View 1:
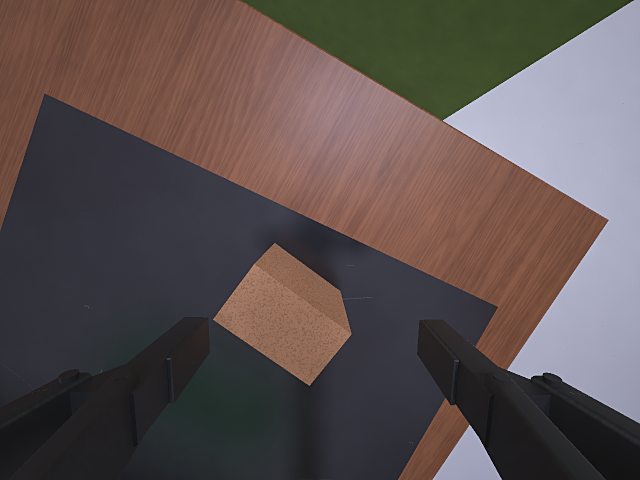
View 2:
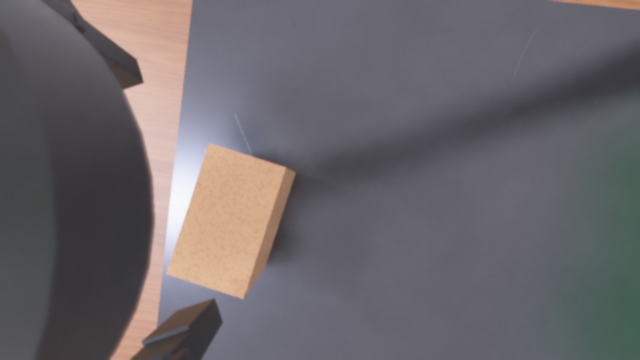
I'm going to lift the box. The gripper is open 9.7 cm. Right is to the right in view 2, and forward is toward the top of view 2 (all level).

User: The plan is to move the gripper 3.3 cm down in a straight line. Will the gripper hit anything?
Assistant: No
